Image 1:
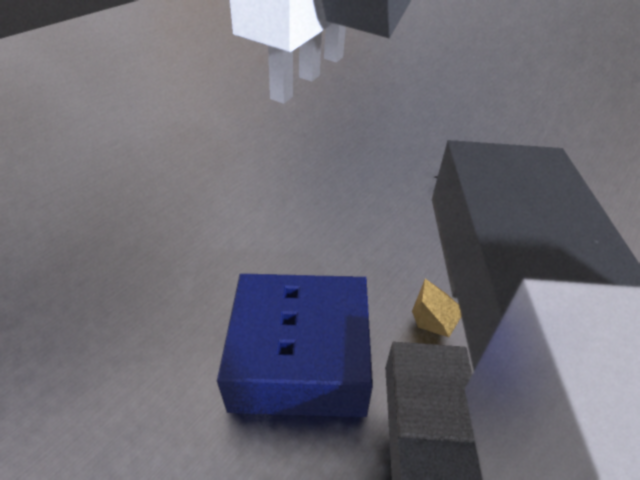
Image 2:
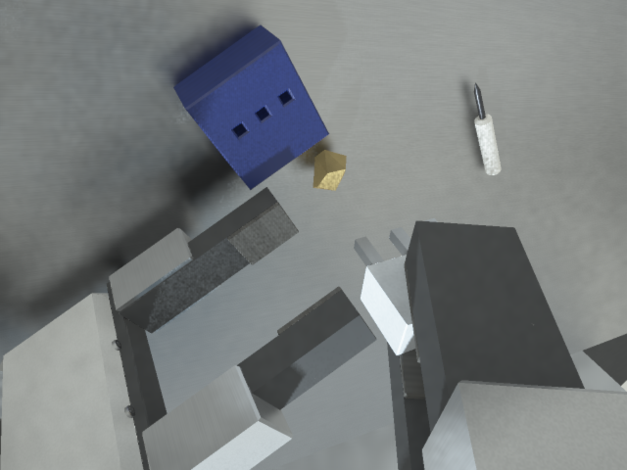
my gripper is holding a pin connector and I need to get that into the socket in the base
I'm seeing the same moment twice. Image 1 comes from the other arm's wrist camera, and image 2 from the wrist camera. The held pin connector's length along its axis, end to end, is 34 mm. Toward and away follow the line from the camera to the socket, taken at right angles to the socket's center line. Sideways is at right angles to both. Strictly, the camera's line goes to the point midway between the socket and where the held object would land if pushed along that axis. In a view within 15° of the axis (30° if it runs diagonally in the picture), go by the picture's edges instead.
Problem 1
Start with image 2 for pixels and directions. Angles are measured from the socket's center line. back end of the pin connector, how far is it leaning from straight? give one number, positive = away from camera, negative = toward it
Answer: +2°
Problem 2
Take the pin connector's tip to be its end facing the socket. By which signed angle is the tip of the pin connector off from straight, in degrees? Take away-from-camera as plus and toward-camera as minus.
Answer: -2°
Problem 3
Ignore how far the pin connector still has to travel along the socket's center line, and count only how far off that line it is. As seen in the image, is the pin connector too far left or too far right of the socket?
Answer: Too far right
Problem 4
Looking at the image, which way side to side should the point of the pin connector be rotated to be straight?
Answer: Left
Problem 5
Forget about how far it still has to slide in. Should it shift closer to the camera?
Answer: Yes
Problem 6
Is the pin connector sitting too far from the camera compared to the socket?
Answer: Yes
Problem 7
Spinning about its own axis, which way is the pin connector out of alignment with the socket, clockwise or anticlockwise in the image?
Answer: It's out clockwise.
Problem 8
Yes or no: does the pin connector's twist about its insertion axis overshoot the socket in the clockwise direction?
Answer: Yes
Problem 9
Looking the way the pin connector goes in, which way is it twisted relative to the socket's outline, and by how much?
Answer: Clockwise, 28°
